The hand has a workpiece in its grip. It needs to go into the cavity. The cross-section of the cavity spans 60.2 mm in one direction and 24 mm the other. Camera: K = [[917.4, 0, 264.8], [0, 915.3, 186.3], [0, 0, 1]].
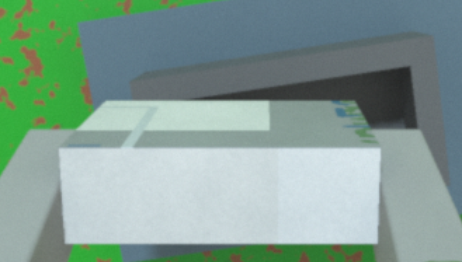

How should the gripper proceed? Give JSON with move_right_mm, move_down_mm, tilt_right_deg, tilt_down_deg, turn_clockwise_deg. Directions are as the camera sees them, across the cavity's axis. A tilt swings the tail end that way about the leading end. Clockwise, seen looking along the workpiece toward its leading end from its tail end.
{"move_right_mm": 13.8, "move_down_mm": 2.3, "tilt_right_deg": 0, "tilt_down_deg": -3, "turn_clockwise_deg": -9}
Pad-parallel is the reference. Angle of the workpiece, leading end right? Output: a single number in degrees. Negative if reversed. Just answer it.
0
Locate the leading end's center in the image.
(230,139)
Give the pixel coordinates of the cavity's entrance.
(291,134)
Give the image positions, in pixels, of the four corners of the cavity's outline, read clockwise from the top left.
(159,103), (410,65), (422,164), (176,200)
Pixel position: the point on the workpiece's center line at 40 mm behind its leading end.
(222,186)
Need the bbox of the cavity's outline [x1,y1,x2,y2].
[159, 65, 422, 200]
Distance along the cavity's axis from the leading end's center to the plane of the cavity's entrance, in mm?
Unclear from nearly end-on: roughly 8 to 31 mm. A look from the side would help.
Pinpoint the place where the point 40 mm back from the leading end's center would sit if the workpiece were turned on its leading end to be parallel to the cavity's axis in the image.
(222,174)
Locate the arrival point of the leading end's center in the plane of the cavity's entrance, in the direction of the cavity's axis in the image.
(234,124)
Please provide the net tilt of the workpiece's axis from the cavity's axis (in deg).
3 degrees
